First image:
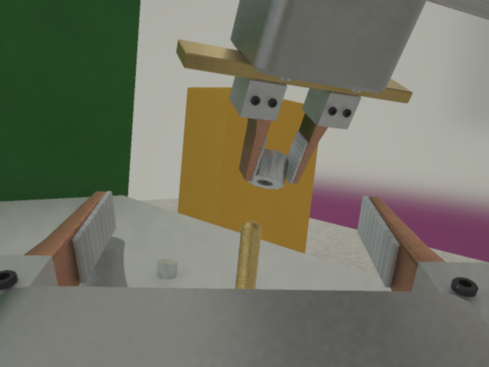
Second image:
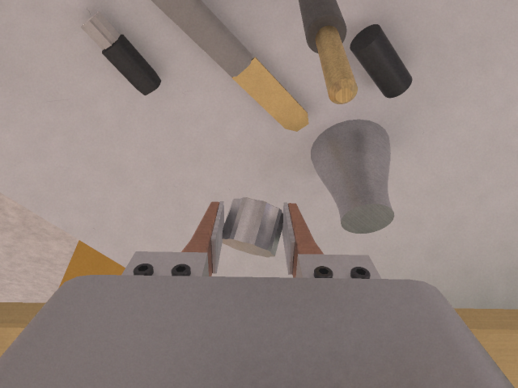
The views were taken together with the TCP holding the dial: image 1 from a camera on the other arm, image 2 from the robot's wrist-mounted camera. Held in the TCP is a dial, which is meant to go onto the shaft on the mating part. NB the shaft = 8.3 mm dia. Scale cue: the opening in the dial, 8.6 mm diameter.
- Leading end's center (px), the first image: [264, 182]
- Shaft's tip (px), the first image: [252, 222]
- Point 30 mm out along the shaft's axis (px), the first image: [259, 147]
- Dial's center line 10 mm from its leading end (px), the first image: [268, 164]
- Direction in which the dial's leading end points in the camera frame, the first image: [-0.20, 0.94, -0.29]
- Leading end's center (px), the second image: [258, 208]
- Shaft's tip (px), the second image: [343, 95]
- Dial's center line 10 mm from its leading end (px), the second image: [250, 235]
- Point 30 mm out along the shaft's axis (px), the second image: [366, 172]
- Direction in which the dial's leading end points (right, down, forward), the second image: [0.27, -0.90, 0.34]
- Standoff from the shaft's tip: 11.0 mm
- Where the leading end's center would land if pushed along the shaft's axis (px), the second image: [259, 185]
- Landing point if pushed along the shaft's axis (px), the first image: [262, 204]
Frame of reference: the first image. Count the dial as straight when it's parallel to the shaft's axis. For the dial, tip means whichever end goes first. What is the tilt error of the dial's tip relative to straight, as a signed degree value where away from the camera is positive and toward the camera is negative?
-24.0°
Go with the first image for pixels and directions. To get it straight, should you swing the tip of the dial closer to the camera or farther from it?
farther
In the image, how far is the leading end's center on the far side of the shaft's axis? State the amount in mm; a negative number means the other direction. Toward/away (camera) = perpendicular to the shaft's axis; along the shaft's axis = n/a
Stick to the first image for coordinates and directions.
45.4
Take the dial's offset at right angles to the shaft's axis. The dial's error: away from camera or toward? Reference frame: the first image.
Away from the camera.
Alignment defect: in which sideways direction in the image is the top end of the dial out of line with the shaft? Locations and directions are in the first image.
Right
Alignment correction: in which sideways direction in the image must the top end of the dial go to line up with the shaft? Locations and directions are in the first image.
Left
